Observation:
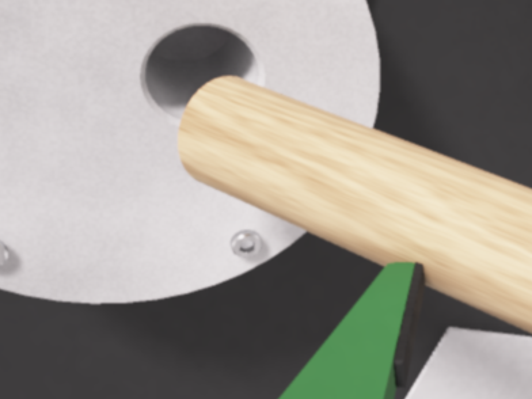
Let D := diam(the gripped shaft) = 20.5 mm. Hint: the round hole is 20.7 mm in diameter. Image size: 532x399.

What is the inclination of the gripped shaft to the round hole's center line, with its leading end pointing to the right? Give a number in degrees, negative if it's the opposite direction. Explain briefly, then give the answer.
Leading end at [215, 128]
50 mm back along its center line: [435, 220]
If it were straight, that would be at [276, 306]
The difference has a component of 182.3 px to the right
At about 6.52 px/mm, that's 182.3 / 6.52 = 28.0 mm
Its back end leans asin(28.0 / 50) = 34° that way, so its leading end points to the left
So: -34
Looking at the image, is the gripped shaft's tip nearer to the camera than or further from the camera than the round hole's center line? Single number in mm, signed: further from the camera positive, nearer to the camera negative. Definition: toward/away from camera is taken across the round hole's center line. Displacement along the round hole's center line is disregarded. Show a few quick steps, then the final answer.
Leading end at [215, 128], round hole at [204, 79]
Gap along the axis ≈ 11.7 mm
Pushed straight in, it lands at [204, 96]
Its miss has a component of 16.8 px further from the camera
Scale that way ≈ 4.76 px/mm
Offset = 16.8 / 4.76 = 3.5 mm
So: 3.5
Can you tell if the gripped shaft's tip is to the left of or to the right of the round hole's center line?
left
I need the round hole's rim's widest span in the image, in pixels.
114 px
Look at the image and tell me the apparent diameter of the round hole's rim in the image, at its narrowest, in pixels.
98 px
